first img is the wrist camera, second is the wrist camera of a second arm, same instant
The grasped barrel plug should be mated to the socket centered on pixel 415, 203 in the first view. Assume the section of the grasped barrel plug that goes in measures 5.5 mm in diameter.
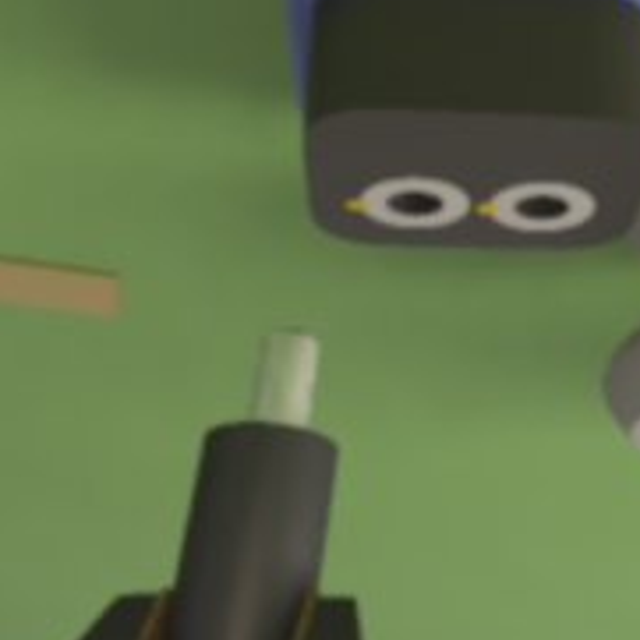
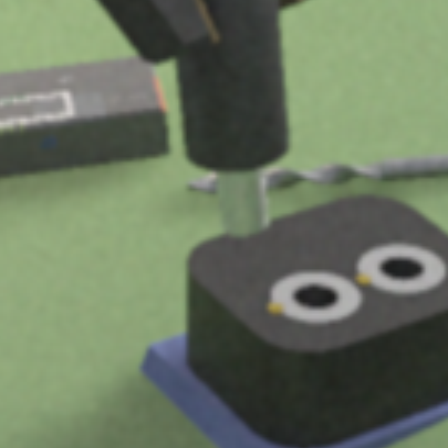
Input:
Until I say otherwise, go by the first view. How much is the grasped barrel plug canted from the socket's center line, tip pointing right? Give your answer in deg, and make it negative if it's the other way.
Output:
+5.0
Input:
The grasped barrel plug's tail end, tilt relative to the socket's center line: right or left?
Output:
Left
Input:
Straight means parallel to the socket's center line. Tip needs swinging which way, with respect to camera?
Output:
Toward the camera.
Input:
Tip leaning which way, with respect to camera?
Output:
Away from the camera.
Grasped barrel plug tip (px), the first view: [291, 336]
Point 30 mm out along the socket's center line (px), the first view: [407, 494]
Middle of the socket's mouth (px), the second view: [315, 296]
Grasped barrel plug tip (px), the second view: [245, 229]
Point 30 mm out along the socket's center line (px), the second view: [325, 81]
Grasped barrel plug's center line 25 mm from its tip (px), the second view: [227, 38]
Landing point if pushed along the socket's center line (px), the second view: [242, 328]
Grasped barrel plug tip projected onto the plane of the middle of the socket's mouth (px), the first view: [300, 206]
